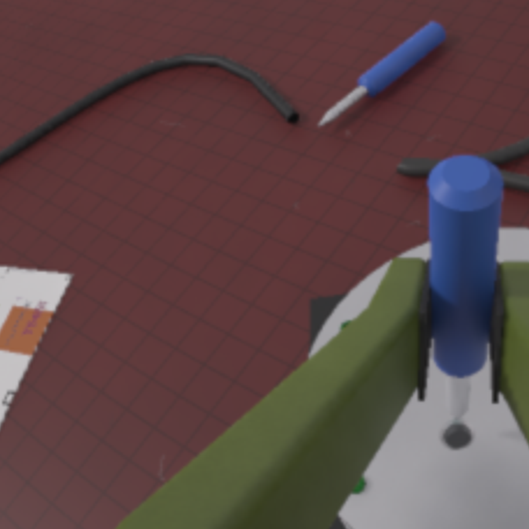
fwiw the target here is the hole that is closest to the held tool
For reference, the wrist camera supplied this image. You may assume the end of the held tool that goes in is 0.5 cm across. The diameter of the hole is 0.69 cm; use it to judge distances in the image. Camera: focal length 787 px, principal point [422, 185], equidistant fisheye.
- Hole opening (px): [457, 434]
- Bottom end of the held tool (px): [457, 419]
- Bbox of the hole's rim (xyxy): [443, 421, 471, 446]
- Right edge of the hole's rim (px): [471, 430]
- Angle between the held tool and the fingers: 56°
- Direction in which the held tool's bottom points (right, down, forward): [0.02, 0.67, 0.75]
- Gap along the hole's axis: 8.7 mm
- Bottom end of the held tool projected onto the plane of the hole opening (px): [461, 435]

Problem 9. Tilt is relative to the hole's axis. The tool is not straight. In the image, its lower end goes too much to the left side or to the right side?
left

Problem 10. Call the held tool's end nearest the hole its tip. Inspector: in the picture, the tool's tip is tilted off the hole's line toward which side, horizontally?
Left

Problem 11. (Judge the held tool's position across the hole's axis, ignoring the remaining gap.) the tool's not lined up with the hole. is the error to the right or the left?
to the right

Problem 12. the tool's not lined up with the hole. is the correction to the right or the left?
to the left

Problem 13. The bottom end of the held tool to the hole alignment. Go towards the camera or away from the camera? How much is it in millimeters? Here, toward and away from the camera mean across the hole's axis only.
0.6 mm away

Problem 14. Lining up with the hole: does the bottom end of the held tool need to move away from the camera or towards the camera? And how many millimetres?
0.6 mm away

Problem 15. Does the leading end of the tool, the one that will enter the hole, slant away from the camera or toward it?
away

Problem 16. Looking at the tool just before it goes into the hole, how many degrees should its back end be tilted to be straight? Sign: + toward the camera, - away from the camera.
-3°
